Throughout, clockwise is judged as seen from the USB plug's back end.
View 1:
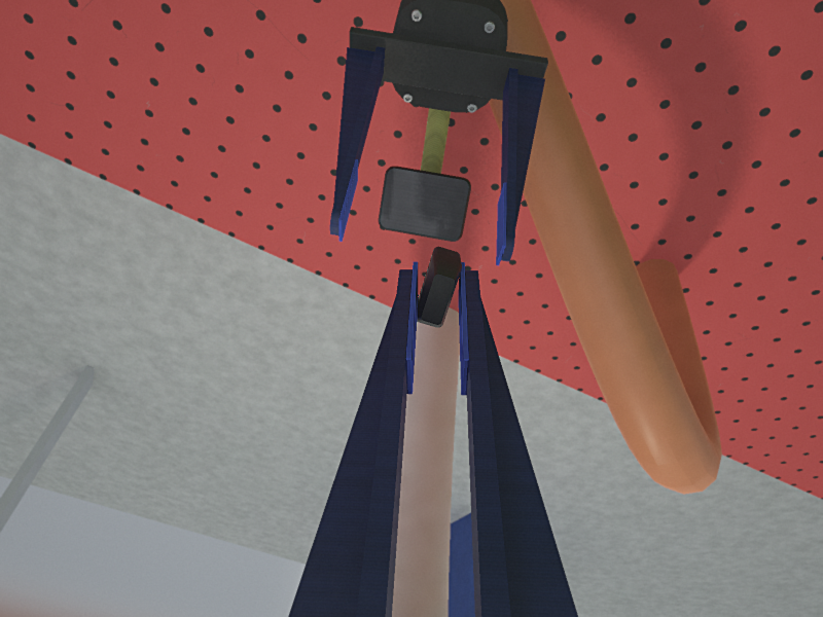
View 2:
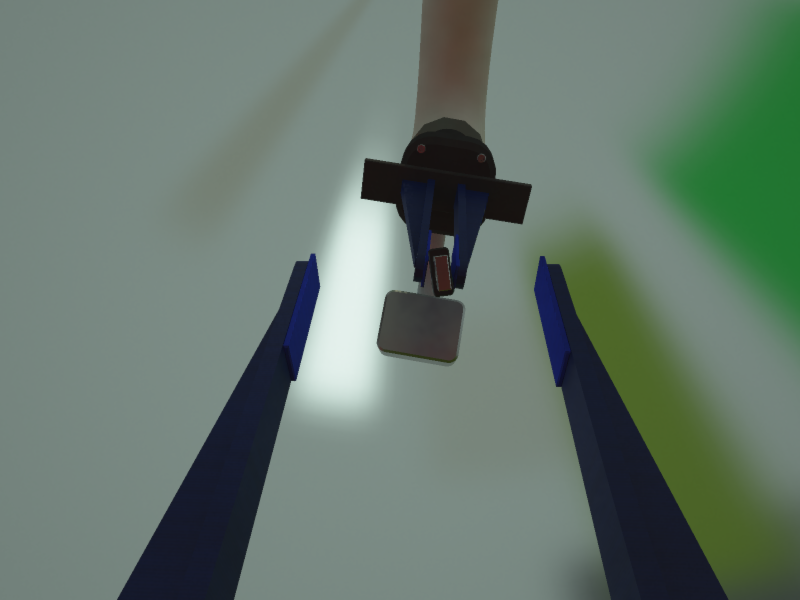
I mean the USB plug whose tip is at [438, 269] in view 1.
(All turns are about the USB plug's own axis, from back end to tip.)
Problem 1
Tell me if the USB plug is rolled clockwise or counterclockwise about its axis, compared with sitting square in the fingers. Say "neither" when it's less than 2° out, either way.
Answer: clockwise
